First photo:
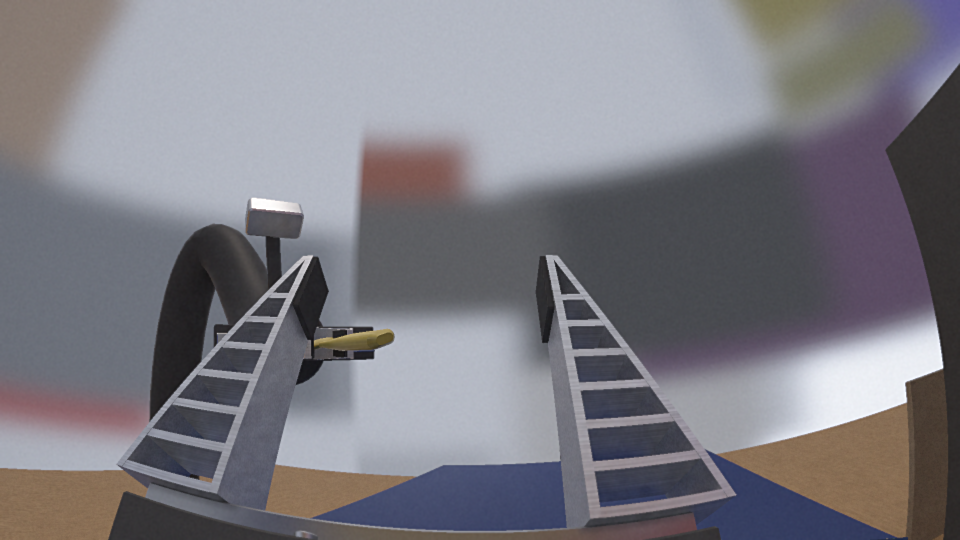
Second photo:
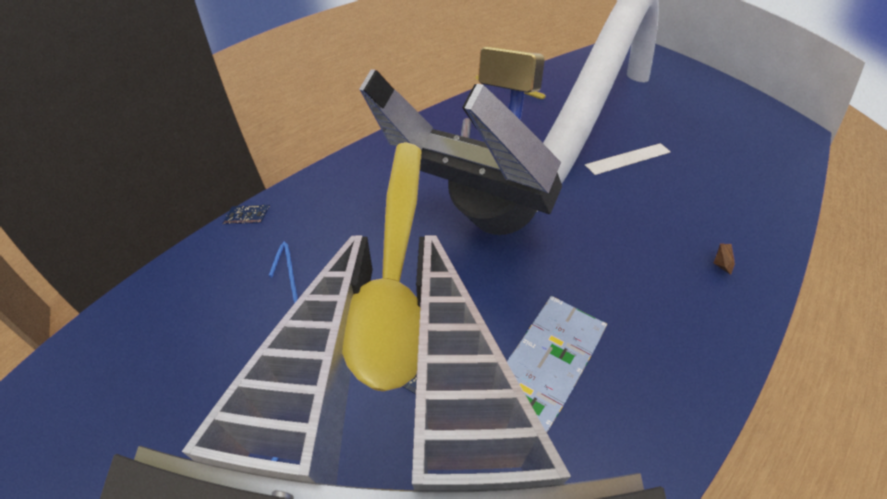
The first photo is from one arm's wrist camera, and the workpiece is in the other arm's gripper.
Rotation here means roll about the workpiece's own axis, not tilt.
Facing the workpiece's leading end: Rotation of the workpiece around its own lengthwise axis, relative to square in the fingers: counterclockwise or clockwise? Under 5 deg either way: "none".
counterclockwise

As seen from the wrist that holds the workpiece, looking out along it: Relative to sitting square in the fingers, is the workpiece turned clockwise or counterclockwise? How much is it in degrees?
clockwise, 18 deg
